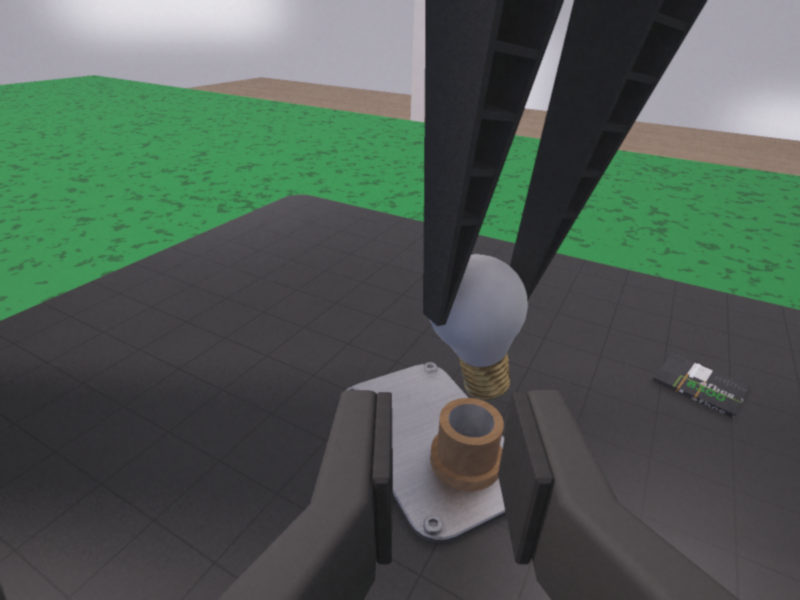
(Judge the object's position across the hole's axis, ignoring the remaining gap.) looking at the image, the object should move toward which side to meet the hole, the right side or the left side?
the left side

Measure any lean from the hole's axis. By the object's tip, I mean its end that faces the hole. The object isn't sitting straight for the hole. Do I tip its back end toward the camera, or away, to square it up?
Away

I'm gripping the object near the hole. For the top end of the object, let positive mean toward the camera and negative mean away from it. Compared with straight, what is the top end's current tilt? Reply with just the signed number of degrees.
6

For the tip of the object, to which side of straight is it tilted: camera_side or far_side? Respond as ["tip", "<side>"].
["tip", "far_side"]

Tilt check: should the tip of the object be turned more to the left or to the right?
left

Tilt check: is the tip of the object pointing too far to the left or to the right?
right

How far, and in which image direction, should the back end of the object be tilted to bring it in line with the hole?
11° to the right

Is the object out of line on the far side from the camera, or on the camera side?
On the camera side, 2.7 mm.

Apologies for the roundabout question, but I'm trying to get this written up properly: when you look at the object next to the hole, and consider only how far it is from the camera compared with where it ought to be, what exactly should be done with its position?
Move it farther from the camera
